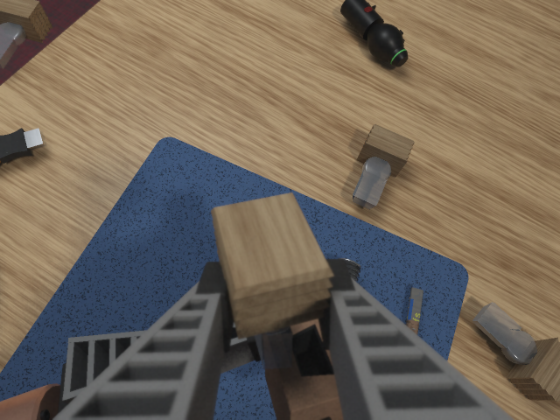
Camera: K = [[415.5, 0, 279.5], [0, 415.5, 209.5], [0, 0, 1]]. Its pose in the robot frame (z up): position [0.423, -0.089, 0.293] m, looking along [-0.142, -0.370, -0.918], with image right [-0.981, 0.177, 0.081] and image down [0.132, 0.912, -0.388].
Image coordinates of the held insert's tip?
[271, 348]
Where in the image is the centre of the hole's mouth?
[309, 352]
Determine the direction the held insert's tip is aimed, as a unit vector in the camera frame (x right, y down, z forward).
[0.01, 0.74, 0.67]
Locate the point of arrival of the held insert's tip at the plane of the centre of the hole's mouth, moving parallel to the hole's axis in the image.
[271, 351]
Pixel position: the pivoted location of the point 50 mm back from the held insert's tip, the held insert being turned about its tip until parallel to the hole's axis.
[268, 267]
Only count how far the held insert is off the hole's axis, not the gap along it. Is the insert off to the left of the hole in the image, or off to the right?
It's off to the left.
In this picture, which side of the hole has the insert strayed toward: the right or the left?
It has strayed toward the left.
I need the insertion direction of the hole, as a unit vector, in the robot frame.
[0.00, 0.43, -0.90]
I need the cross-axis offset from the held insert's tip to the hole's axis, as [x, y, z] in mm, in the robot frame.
[-15.0, 3.0, 1.4]
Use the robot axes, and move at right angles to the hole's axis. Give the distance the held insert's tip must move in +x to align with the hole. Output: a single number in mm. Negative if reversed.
-15.0
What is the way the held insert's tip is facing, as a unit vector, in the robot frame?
[0.00, 0.43, -0.90]
